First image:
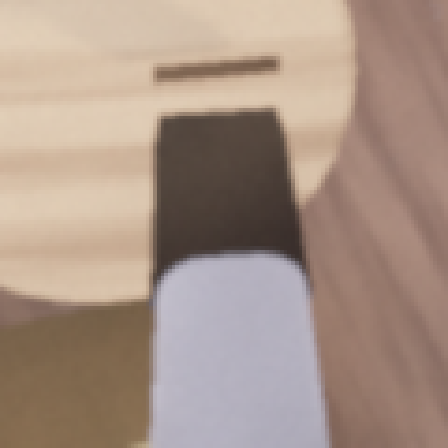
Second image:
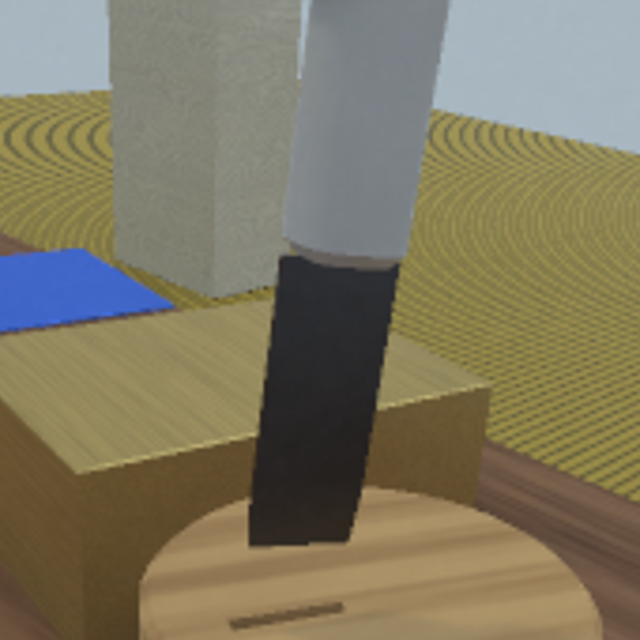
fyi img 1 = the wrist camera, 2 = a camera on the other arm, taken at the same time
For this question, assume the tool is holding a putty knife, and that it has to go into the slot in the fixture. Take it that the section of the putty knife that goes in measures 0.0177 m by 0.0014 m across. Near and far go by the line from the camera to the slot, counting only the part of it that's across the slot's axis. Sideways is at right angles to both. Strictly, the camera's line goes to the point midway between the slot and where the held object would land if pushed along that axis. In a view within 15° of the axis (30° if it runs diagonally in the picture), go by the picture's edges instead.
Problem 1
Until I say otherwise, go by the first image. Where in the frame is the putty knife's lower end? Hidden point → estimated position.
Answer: [217, 112]
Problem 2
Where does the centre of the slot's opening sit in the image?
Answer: [216, 69]
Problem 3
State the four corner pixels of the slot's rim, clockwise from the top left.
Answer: [152, 66], [280, 54], [279, 72], [152, 83]
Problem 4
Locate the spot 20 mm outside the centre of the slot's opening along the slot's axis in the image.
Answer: [238, 127]
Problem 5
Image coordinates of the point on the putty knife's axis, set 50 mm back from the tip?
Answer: [232, 335]
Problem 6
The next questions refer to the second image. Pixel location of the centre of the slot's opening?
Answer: [288, 615]
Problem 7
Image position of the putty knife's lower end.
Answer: [299, 544]
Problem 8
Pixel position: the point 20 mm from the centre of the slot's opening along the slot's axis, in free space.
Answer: [295, 504]
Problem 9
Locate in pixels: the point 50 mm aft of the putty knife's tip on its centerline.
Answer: [348, 210]
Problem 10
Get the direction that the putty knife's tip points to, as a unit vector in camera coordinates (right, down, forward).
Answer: [-0.15, 0.90, 0.42]
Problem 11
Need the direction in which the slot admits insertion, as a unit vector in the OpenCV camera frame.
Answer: [-0.08, 0.86, 0.51]
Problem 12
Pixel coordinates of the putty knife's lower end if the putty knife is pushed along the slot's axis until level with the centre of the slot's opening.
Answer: [295, 609]
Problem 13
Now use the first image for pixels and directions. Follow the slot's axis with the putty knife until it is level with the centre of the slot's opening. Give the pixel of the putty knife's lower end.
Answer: [205, 78]
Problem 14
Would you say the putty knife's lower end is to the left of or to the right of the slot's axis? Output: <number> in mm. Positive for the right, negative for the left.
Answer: -2.0
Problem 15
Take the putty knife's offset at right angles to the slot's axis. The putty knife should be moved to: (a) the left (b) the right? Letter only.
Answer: b
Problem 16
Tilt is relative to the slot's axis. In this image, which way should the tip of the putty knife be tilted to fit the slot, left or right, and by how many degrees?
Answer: Left, 6.8 degrees
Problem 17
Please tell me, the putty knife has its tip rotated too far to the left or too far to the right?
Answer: Too far to the right.
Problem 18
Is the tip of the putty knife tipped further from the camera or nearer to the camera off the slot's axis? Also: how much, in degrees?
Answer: Nearer, 1.5°
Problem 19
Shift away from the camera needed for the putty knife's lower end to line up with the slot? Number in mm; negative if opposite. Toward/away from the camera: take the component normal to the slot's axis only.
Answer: -0.8
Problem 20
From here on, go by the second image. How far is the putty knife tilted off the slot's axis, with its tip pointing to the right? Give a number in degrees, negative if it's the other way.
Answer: -4.3
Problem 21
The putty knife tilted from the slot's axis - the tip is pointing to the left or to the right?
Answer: Left
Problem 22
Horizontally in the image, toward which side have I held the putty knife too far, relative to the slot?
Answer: The right.
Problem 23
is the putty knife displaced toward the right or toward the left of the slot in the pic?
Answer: toward the right
